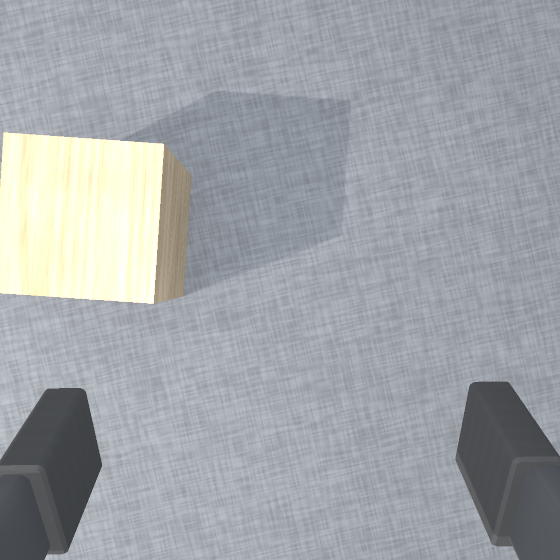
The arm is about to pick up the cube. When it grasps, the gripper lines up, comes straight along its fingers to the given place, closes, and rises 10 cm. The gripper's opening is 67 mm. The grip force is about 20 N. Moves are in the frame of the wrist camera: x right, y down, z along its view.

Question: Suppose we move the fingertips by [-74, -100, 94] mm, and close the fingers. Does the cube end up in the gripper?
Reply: No

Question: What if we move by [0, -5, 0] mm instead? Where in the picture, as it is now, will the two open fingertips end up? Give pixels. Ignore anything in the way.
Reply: [95, 398] and [461, 393]

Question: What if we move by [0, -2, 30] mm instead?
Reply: [141, 383] and [415, 379]

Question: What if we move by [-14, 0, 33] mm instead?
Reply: [89, 389] and [358, 384]

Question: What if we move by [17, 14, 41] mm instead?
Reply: [216, 435] and [468, 431]

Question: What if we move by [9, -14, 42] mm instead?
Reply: [187, 329] and [437, 325]
